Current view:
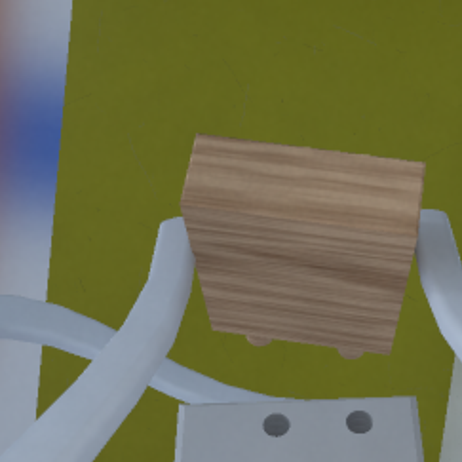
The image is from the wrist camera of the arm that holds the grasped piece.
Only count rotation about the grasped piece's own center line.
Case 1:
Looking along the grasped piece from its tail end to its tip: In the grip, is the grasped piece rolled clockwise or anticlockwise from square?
Clockwise
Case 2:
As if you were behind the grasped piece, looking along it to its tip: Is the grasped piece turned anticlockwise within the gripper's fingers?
No
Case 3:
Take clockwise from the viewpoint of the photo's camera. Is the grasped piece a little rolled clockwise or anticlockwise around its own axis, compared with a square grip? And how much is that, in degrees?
10 degrees clockwise
